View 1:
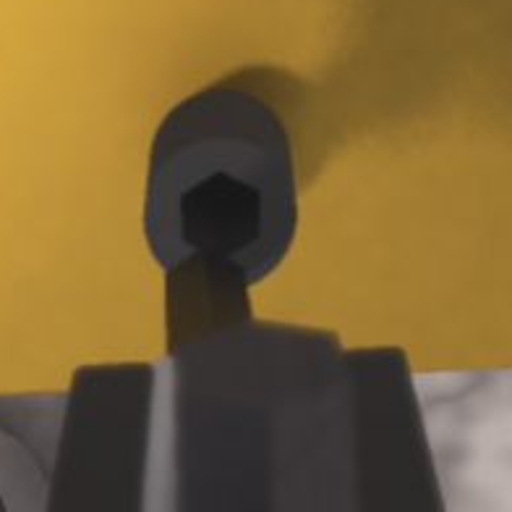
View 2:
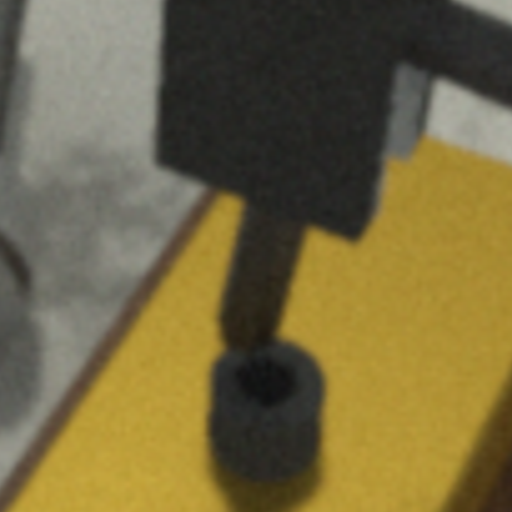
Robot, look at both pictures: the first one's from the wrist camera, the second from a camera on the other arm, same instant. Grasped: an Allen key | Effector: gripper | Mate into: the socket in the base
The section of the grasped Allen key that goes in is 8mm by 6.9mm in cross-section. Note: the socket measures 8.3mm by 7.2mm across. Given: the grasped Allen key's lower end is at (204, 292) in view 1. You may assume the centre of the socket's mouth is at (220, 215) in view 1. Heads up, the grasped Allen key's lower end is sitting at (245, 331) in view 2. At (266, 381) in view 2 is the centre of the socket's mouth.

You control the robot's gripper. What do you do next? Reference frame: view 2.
Swing the Allen key's rear end 6.8° left and 6.8° away from the camera, pivoting on its tip. Shift the Allen key 2.8 mm right and 2.8 mm towards the camera. Then slide it straight in.
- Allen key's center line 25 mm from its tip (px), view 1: (222, 450)
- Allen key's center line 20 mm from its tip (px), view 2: (270, 234)
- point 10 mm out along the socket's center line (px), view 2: (269, 326)
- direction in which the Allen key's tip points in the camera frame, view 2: [-0.06, 0.64, 0.77]
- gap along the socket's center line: 5.6 mm
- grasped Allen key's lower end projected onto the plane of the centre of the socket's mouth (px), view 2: (244, 361)
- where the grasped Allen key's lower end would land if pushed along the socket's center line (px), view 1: (204, 256)
